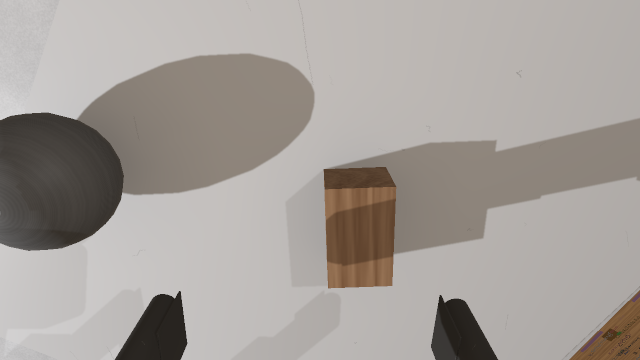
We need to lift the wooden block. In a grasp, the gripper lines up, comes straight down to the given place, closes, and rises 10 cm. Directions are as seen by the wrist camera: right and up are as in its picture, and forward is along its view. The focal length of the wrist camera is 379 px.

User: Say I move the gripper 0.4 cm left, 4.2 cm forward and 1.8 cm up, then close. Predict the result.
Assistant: It's held firmly, and lifts cleanly.
